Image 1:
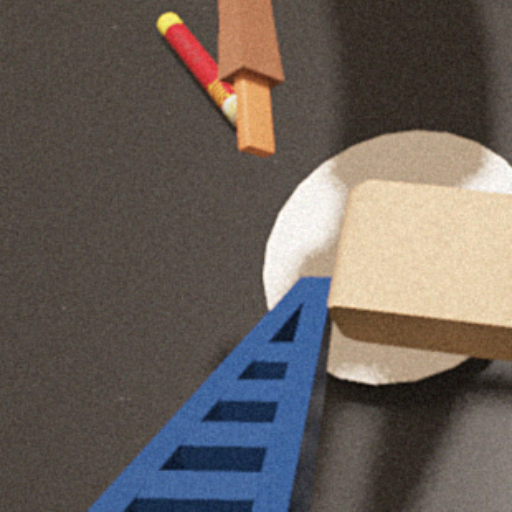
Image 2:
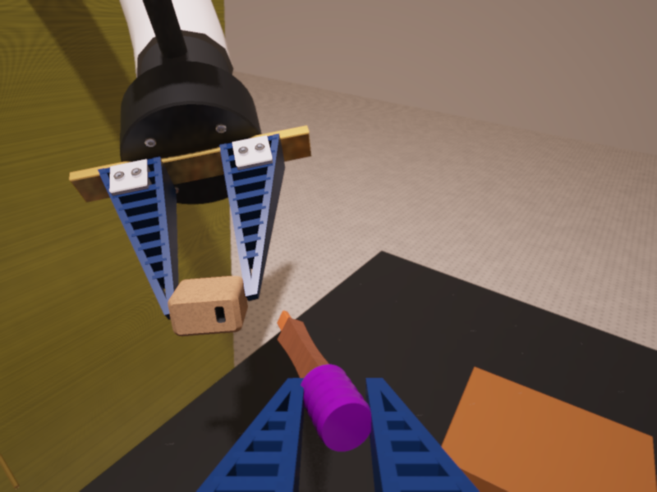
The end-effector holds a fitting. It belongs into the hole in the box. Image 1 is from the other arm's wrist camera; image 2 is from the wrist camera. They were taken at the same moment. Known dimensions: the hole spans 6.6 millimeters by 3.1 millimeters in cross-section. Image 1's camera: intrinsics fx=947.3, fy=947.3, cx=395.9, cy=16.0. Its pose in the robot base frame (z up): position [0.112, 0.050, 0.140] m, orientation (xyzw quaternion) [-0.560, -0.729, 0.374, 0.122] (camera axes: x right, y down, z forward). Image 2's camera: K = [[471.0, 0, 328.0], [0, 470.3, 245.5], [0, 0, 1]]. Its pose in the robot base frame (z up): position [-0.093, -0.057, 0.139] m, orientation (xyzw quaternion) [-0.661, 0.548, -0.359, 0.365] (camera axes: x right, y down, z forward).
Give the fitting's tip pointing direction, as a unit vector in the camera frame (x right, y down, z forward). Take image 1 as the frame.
[0.15, 0.84, -0.52]

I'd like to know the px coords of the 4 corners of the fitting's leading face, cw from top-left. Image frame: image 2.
(282, 309), (288, 311), (281, 325), (276, 323)

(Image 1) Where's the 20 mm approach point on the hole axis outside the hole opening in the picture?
(426, 80)

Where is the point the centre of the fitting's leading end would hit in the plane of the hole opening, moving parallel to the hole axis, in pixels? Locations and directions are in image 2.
(283, 310)

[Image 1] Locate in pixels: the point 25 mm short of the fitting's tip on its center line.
(246, 15)

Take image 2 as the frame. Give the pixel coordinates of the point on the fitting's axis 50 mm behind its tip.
(322, 385)

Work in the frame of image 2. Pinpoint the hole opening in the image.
(220, 314)

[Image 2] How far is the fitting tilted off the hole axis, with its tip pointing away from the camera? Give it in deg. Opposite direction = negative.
+10

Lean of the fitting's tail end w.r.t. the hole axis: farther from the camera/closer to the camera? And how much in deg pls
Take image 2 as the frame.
Closer, 10°

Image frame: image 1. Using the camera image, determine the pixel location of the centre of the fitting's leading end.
(257, 151)

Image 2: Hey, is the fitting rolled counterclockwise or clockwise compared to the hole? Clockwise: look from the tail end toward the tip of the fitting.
Clockwise

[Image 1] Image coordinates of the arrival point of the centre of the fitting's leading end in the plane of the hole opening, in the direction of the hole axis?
(248, 185)

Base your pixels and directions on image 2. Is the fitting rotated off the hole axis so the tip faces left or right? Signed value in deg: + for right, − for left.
-15

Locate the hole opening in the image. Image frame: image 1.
(407, 199)

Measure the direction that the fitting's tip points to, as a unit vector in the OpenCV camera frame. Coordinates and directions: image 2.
[-0.32, -0.24, 0.92]

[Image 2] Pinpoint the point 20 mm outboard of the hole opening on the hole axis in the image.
(209, 341)

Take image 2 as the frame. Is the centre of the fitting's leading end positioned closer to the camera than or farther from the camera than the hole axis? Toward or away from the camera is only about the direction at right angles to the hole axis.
Closer

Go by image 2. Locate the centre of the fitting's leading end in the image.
(282, 317)

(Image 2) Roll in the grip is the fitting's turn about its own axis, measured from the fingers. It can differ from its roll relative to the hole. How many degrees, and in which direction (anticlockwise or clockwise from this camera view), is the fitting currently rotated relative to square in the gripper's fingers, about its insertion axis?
28°, clockwise

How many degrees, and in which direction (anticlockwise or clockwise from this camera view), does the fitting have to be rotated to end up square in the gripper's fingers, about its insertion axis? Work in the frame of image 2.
28°, anticlockwise
